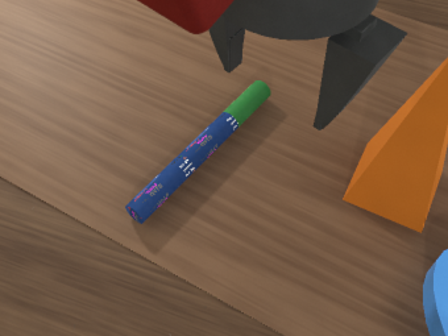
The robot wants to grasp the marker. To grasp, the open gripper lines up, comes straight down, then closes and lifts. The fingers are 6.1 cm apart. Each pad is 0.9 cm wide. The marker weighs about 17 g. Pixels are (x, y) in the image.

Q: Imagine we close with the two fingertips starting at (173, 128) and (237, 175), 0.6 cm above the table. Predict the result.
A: It's held firmly, and lifts cleanly.
